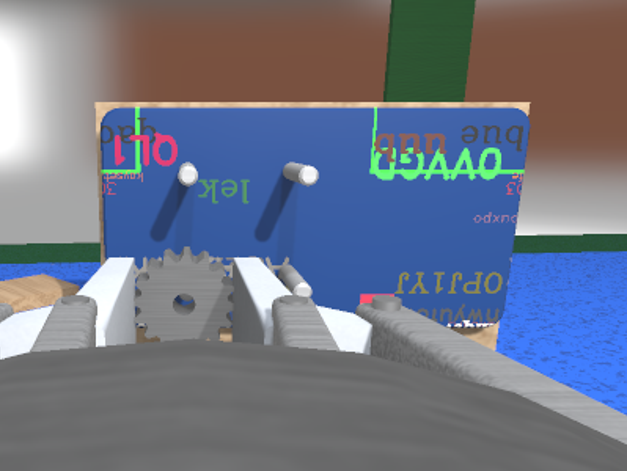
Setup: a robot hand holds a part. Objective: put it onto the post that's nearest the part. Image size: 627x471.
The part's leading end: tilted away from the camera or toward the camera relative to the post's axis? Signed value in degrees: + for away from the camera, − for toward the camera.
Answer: -3

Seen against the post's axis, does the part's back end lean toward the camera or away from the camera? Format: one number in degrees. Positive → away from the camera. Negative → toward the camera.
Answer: 3

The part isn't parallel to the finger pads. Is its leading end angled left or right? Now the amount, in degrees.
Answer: Right, 1°
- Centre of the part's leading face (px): (184, 294)
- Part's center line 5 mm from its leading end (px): (184, 300)
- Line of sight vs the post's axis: 15°
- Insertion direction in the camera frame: [0.00, -0.24, 0.97]
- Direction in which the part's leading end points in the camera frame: [0.01, -0.29, 0.96]
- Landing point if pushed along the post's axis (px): (184, 293)
